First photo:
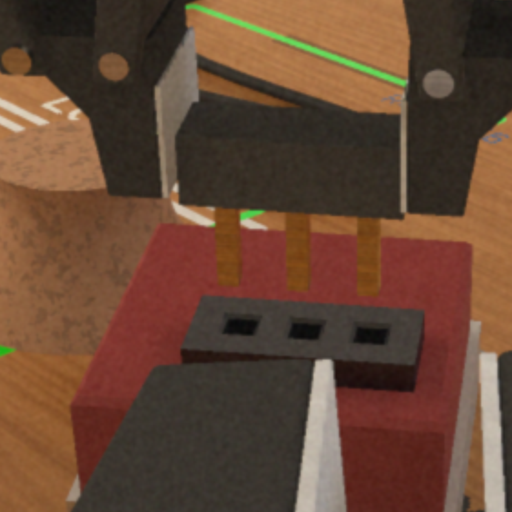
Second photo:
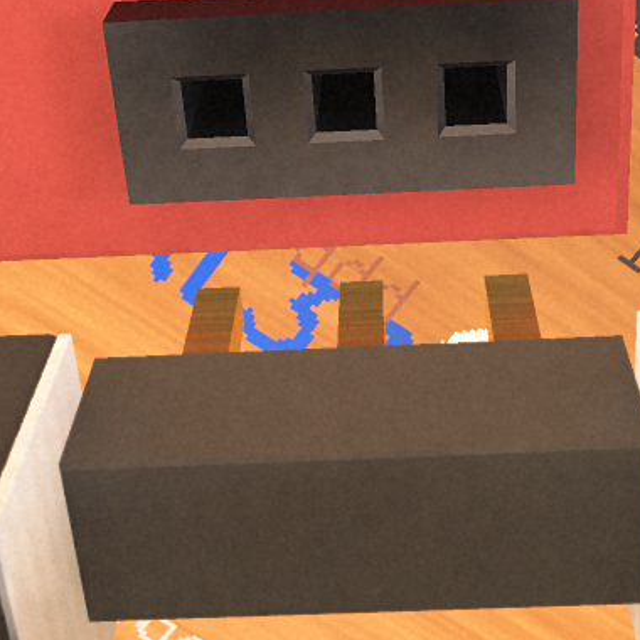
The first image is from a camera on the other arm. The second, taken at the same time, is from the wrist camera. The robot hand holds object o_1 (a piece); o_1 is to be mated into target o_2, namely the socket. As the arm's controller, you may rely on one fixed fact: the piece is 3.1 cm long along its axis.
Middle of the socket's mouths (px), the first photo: x=304, y=328
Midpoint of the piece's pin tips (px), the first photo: x=299, y=285
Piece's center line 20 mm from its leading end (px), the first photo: x=297, y=182
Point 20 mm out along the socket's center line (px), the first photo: x=302, y=234
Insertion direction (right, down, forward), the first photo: [0.00, 0.86, 0.51]
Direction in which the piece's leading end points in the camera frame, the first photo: [-0.01, 0.86, 0.51]
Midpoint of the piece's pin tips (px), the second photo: x=362, y=299
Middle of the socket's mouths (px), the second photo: x=344, y=105
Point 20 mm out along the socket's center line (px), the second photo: x=337, y=201
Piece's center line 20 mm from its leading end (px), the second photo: x=360, y=439
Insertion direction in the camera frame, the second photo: [0.03, -0.46, 0.89]
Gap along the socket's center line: 16.3 mm
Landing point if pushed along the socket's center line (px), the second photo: x=364, y=213
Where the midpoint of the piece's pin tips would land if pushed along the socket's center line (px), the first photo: x=301, y=363
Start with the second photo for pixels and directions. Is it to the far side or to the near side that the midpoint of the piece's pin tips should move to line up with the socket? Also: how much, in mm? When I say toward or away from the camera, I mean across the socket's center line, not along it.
10.9 mm to the near side
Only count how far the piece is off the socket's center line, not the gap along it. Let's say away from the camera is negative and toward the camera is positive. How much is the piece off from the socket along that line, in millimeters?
-10.9 mm
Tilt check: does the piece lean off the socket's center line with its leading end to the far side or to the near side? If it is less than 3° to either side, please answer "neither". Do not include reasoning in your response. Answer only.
neither
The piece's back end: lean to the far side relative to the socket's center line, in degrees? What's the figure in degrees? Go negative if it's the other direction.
0
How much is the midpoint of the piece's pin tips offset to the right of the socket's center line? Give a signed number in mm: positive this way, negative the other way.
2.3
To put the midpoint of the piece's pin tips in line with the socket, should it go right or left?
Left
